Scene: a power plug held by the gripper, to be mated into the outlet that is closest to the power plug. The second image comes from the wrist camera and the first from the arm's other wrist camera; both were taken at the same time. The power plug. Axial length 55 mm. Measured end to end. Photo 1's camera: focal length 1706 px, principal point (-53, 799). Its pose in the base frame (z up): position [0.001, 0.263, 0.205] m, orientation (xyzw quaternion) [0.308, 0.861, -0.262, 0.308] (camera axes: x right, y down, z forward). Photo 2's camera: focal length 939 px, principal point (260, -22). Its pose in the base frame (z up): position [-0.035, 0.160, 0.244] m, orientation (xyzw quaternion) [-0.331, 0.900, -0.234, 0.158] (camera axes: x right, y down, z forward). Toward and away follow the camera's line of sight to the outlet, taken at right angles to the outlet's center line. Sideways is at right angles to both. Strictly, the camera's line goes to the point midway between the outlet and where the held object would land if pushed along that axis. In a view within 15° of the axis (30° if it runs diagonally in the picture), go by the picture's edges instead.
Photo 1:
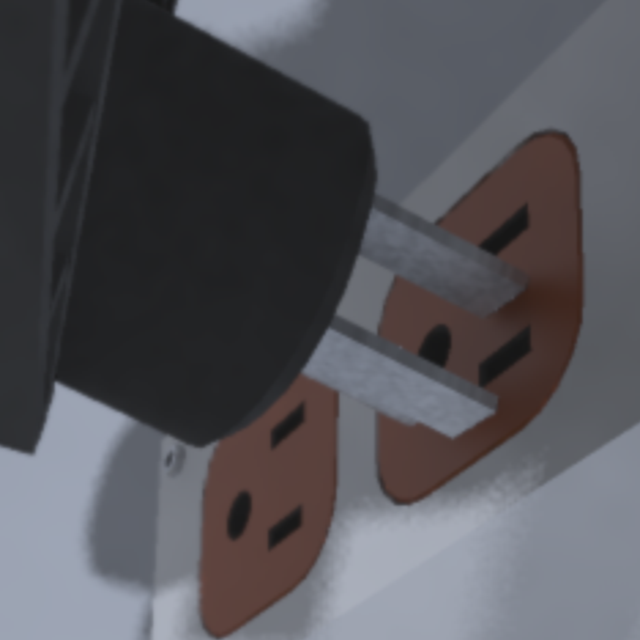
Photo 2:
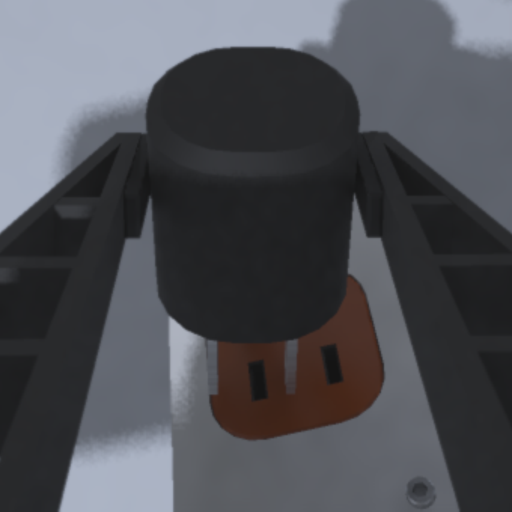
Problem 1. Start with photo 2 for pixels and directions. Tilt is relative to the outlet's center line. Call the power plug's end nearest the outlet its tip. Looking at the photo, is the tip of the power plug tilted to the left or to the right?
To the left.

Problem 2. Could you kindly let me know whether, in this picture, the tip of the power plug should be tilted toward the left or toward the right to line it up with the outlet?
The tip should be tilted toward the right.

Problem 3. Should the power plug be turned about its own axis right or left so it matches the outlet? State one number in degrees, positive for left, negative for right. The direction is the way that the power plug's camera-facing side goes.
-5

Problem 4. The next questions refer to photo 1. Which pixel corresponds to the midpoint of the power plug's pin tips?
(460, 381)

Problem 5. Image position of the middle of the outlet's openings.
(469, 324)

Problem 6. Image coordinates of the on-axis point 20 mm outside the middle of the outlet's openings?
(282, 270)

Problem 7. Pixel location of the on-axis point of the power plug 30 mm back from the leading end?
(178, 238)

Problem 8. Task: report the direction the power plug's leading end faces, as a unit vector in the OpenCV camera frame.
[0.90, 0.36, 0.24]

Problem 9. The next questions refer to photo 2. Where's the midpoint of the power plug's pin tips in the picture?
(251, 352)

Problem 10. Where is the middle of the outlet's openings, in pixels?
(290, 346)

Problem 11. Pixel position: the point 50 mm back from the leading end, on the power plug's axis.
(252, 123)

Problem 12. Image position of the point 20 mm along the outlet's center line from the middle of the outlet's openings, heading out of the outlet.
(268, 267)

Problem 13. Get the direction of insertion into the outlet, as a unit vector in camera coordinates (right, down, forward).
[0.20, 0.84, 0.51]

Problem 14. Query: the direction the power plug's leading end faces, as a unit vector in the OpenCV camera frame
[-0.01, 0.86, 0.50]

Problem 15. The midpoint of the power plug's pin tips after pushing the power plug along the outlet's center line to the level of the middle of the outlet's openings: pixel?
(253, 358)

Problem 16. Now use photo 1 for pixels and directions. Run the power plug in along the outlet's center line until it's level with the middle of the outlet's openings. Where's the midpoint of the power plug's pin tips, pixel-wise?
(474, 385)
